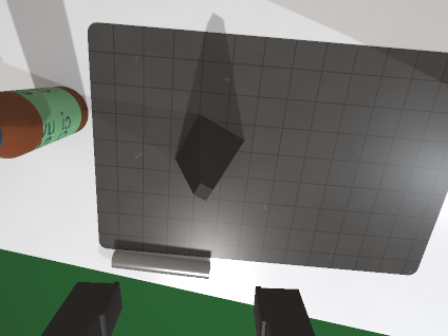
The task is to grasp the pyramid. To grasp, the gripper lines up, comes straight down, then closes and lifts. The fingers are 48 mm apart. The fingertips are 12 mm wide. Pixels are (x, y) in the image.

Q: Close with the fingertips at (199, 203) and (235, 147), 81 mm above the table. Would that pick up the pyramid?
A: Yes
